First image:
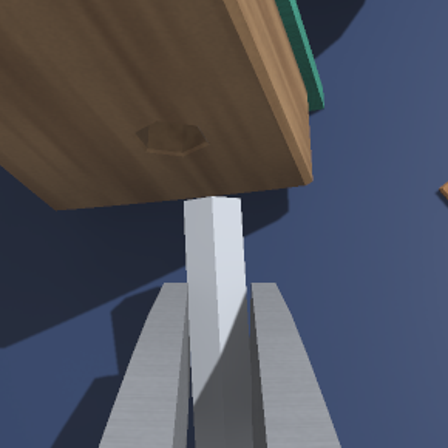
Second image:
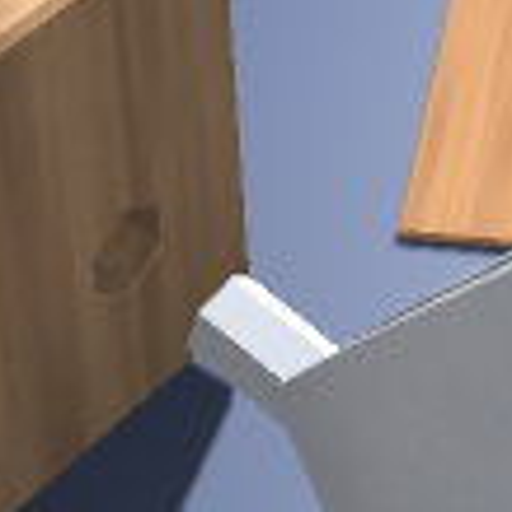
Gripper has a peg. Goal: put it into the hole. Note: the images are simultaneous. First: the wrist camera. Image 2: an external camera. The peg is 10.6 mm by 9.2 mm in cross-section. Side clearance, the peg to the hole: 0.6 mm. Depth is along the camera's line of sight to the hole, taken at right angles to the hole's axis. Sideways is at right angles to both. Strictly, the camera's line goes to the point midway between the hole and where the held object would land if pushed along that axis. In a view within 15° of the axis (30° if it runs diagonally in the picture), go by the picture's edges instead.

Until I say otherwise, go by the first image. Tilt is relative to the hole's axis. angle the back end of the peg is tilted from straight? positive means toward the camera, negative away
-10°
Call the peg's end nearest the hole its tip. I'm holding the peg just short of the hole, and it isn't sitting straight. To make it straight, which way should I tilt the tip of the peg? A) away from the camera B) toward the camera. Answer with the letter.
A
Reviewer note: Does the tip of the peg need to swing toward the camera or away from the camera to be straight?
The tip needs to swing 10° away from the camera.
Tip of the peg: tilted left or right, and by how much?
Left by 4°
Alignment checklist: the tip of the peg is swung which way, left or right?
left
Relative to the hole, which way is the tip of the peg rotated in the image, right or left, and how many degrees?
Left, 4 degrees
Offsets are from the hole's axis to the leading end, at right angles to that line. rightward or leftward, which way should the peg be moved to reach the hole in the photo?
leftward
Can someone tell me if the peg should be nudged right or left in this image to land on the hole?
It should be nudged left.
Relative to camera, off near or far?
Far
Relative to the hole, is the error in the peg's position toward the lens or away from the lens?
Away from the lens
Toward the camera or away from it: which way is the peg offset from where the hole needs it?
Away
